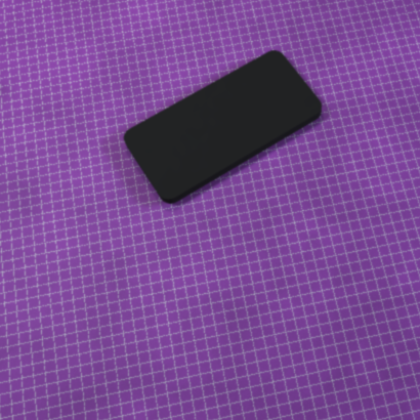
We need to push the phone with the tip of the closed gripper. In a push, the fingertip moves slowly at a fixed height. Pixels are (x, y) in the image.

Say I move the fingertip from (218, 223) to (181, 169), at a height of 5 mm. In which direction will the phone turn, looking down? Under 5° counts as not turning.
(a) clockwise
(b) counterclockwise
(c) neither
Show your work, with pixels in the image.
In the image, it goes mostly up.
The center of mass is at (224, 123).
The push's line passes left of the center of mass.
Pushing up, left of the center of mass, turns it clockwise.
Answer: a
